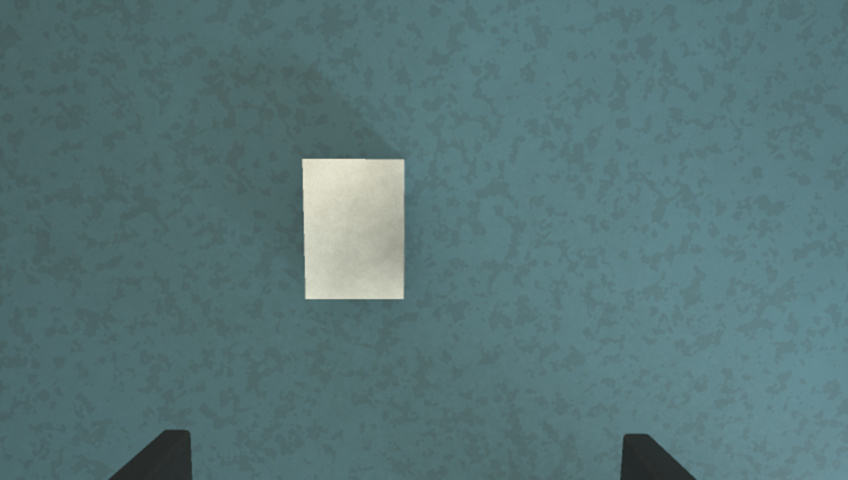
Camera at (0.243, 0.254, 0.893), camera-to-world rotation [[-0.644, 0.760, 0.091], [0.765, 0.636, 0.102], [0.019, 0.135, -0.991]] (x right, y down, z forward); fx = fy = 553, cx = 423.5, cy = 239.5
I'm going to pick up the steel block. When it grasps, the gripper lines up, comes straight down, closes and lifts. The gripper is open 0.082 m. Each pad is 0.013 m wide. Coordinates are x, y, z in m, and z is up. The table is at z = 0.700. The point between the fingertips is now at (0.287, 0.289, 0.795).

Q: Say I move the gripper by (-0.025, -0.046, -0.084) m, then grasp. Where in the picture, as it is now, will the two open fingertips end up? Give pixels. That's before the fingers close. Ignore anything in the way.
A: (226, 185) and (476, 190)

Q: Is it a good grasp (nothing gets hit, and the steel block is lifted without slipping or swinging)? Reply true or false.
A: true
